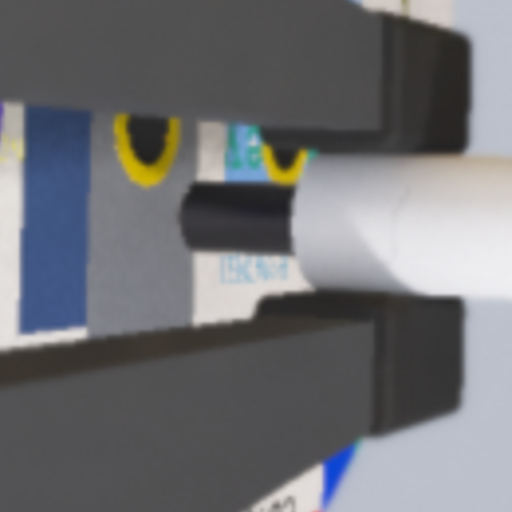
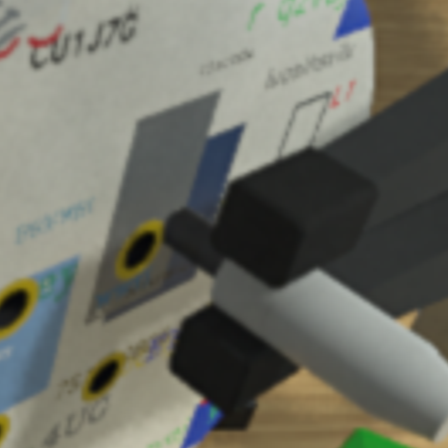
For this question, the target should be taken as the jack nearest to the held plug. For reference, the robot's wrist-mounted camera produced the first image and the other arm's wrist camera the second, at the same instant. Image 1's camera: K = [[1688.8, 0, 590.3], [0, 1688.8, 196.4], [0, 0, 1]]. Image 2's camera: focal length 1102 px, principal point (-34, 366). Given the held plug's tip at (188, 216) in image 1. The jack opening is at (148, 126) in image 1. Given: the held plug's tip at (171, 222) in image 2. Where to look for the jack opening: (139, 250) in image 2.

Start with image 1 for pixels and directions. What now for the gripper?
Shift the held plug 7 mm toward the top of the picture. Then push it straight in.
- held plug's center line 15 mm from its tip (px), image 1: (373, 222)
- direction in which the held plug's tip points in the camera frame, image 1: [-0.96, -0.03, 0.28]
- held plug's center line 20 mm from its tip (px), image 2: (299, 310)
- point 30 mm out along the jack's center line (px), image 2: (324, 384)
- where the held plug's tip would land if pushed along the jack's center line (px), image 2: (151, 208)
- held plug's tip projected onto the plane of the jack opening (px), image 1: (146, 214)
